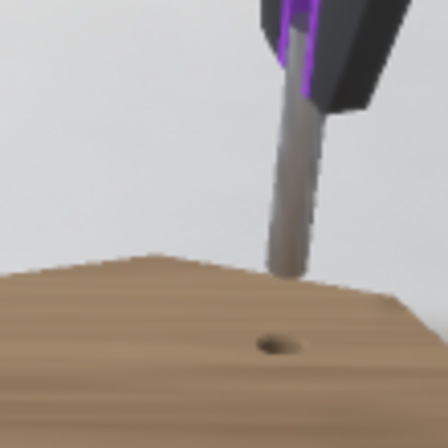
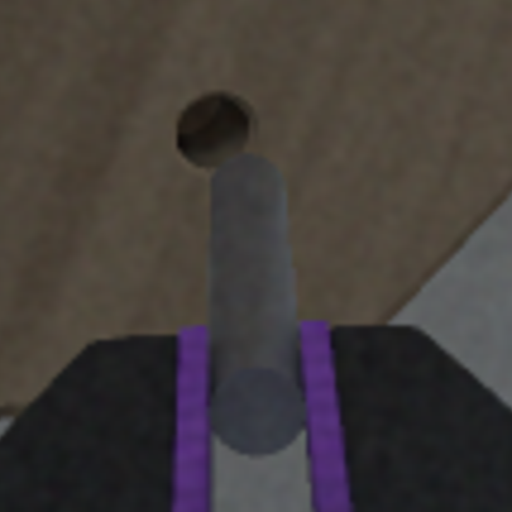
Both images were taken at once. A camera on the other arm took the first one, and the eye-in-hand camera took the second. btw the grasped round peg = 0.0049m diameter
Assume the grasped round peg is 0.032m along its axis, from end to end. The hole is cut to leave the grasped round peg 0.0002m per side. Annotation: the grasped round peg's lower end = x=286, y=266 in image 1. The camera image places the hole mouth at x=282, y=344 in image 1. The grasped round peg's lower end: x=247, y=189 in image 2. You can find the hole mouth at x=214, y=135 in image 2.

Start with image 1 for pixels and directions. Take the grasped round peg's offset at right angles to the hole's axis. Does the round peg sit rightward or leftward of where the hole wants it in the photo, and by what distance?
Rightward, 1 mm

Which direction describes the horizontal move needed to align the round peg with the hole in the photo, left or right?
Left
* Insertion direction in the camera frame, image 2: [-0.27, -0.23, 0.94]

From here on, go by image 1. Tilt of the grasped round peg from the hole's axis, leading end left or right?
Left
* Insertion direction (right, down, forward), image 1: [-0.05, 0.85, 0.53]
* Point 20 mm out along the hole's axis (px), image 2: x=300, y=237

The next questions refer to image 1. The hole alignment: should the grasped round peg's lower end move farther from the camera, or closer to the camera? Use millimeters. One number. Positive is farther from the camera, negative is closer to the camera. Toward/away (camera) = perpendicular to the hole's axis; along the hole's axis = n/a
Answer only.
0

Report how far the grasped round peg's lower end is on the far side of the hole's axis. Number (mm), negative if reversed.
0
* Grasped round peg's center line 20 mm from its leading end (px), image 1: x=302, y=119
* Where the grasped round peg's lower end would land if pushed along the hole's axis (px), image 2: x=208, y=142
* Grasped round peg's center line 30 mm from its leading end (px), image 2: x=256, y=395
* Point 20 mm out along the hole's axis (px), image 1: x=279, y=183
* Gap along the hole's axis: 10 mm

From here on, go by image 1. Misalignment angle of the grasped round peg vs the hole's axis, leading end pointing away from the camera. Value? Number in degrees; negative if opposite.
14

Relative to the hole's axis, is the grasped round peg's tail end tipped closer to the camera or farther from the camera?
Closer
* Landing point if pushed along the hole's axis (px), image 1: x=287, y=344
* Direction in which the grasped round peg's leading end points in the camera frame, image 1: [-0.17, 0.70, 0.69]

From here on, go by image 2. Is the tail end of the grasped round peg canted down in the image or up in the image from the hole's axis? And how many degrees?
Down, 1°

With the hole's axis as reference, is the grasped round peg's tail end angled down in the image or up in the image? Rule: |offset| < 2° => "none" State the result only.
none
